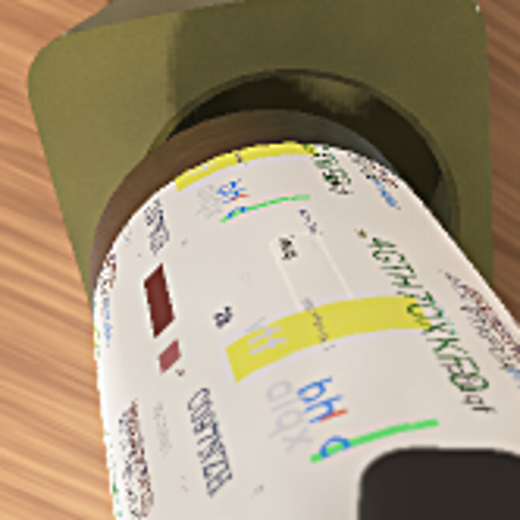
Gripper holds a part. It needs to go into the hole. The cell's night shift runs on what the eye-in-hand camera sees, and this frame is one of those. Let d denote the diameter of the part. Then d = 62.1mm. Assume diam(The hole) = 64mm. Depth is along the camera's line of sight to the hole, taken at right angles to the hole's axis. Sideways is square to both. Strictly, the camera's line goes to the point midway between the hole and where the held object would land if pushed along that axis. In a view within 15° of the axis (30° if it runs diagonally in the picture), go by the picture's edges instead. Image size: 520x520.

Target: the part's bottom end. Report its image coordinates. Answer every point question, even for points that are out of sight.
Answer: (253, 259)
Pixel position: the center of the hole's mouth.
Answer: (293, 225)
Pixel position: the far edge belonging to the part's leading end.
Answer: (221, 382)
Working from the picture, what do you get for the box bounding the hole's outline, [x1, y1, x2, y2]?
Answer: [142, 78, 450, 353]
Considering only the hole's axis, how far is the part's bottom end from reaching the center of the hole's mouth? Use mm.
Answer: 16.9 mm
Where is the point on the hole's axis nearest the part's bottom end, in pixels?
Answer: (283, 261)
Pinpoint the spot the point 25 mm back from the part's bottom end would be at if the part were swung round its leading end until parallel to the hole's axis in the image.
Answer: (231, 325)
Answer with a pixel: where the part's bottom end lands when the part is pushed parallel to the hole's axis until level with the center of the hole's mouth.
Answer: (266, 223)
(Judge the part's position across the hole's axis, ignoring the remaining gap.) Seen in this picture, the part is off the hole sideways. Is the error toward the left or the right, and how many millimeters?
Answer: Toward the left, 5.5 mm
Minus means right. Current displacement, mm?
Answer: 5.5 mm
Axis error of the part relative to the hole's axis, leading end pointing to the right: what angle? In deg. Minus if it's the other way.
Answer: -19
